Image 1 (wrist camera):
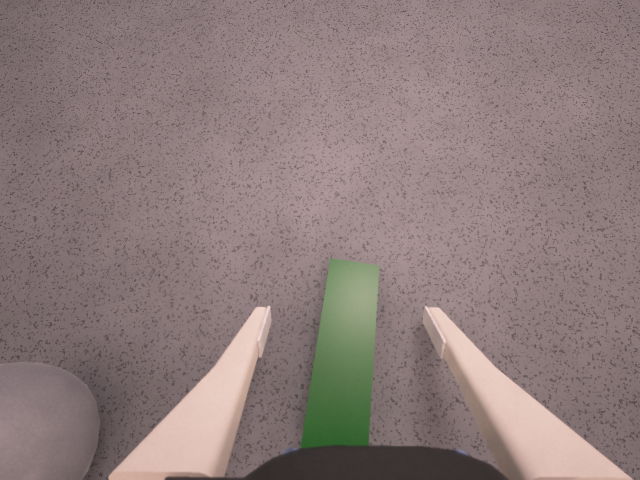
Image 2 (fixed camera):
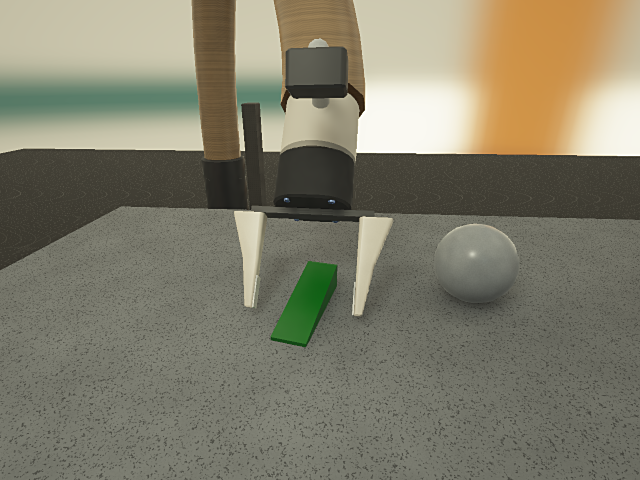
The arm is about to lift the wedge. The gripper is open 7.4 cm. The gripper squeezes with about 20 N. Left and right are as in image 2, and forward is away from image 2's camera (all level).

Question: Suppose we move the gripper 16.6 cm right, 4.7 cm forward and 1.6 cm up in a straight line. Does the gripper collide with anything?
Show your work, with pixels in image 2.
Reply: Path of the gripper's tip: (302, 311) to (499, 264)
Height above the table: 0.8 cm to 2.4 cm
After 2.7 cm, a finger hits the wedge at (289, 299).
Answer: Yes
